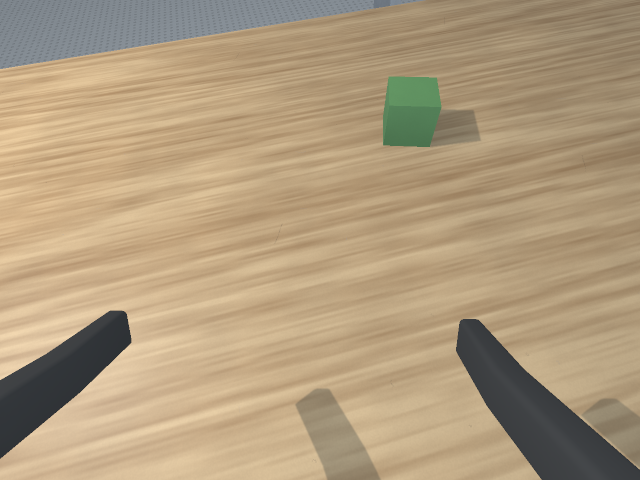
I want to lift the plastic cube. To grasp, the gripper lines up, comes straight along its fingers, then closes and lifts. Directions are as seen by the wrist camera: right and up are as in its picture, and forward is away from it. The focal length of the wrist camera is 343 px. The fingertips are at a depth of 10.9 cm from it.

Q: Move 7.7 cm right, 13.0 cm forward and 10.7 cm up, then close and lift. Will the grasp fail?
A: No.
